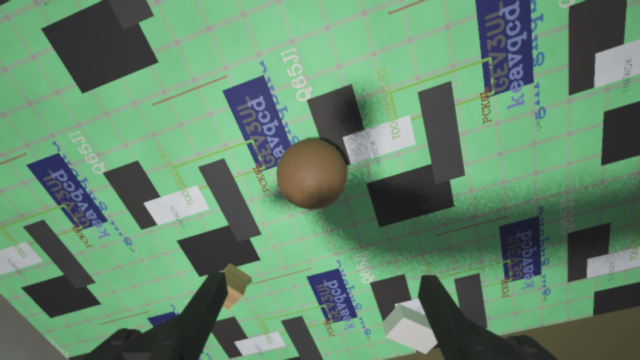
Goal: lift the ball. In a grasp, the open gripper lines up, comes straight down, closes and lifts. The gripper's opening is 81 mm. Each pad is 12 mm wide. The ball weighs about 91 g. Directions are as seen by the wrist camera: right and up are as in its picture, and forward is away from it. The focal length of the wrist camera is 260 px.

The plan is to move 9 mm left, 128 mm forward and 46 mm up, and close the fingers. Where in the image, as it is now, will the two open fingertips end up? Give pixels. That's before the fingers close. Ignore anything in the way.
[266, 177] and [355, 178]

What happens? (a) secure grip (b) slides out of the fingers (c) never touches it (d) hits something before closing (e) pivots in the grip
a
